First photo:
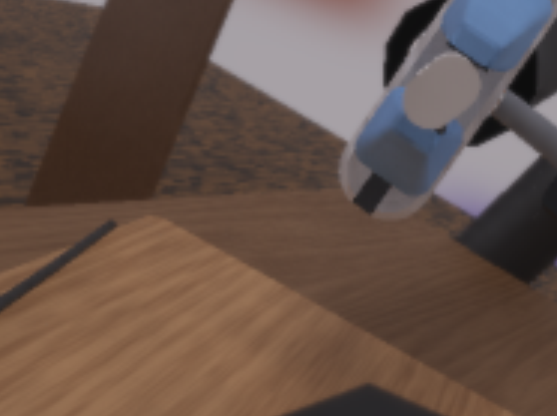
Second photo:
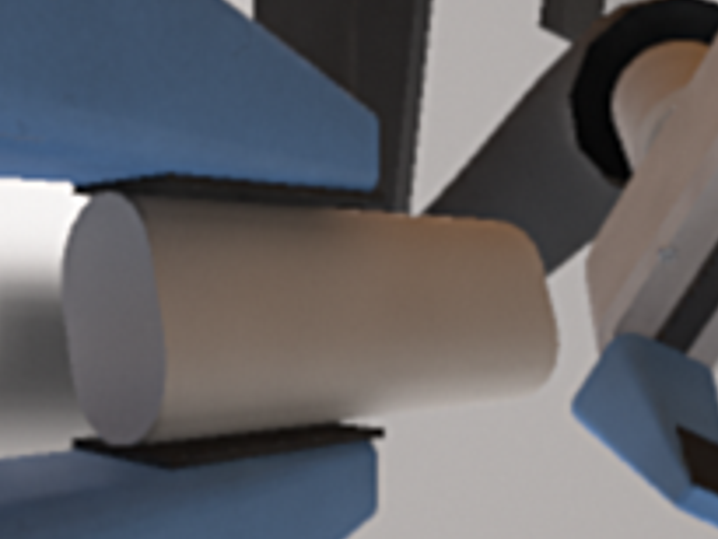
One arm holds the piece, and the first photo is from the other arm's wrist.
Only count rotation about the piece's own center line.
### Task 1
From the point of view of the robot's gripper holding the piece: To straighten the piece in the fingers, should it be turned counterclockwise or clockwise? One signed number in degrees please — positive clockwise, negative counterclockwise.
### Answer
16
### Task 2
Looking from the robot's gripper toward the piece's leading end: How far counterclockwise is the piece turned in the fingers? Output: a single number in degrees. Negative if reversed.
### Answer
16
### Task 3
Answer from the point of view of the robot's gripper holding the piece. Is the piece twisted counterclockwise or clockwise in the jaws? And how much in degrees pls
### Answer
counterclockwise, 16 degrees
